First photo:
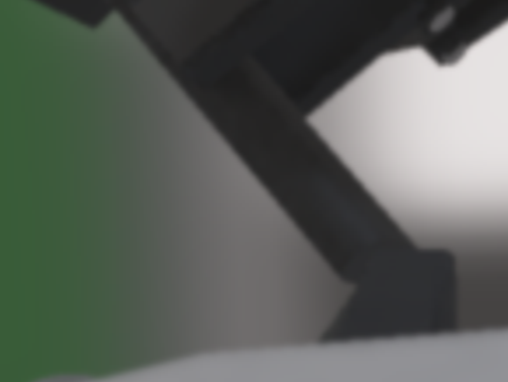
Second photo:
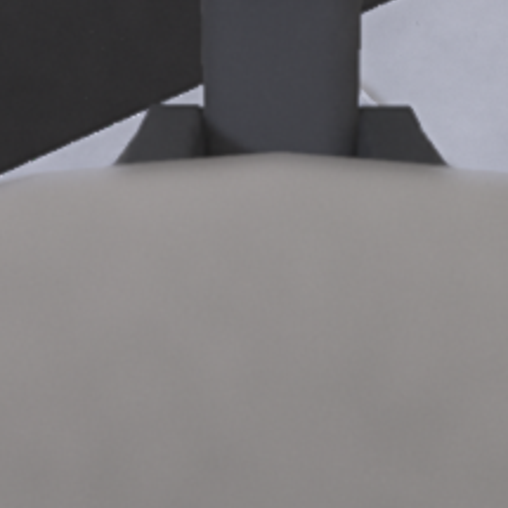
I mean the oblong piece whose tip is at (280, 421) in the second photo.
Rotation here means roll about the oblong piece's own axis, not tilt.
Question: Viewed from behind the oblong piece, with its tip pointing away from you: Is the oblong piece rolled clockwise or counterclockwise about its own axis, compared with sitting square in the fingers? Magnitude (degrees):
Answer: 11° clockwise
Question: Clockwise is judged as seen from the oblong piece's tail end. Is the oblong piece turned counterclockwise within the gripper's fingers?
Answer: no
